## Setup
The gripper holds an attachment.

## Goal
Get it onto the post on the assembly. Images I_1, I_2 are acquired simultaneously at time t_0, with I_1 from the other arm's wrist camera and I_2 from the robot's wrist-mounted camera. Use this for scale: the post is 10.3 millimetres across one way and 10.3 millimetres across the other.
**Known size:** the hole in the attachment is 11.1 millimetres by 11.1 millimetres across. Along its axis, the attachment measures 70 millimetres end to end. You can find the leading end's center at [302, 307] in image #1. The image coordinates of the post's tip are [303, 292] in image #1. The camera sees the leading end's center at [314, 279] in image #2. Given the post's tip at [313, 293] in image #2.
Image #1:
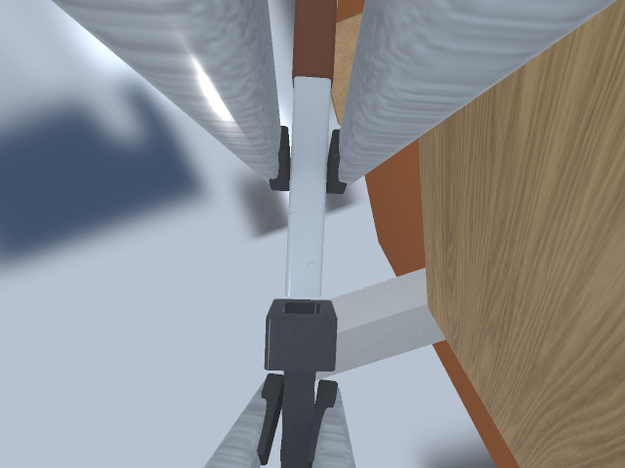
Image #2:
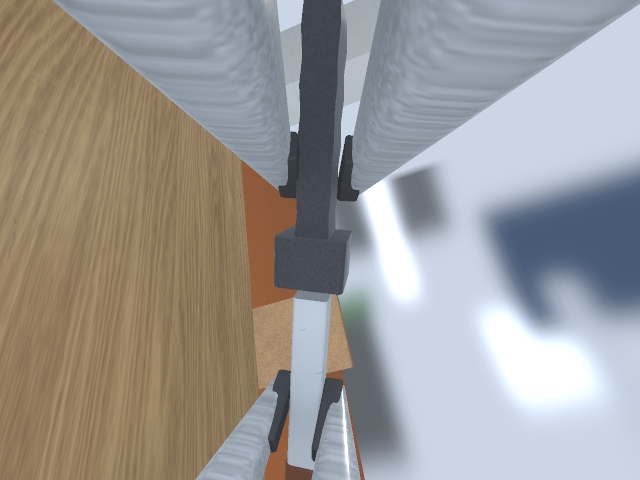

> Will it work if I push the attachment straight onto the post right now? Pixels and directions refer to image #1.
Yes. It's lined up and straight, so slide it straight on.
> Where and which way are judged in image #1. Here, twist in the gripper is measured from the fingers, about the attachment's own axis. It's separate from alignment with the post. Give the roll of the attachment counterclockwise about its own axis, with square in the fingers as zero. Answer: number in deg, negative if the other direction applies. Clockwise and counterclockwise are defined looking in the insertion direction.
-11.0
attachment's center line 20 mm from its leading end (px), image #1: [299, 372]
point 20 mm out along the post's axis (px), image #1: [300, 357]
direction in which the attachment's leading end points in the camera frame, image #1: [0.04, -1.00, -0.04]
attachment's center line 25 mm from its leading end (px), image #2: [318, 195]
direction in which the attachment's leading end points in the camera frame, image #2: [-0.06, 0.97, 0.22]
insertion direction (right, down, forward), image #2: [-0.06, 0.97, 0.22]
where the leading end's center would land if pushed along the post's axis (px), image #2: [313, 293]
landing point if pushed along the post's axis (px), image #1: [303, 292]
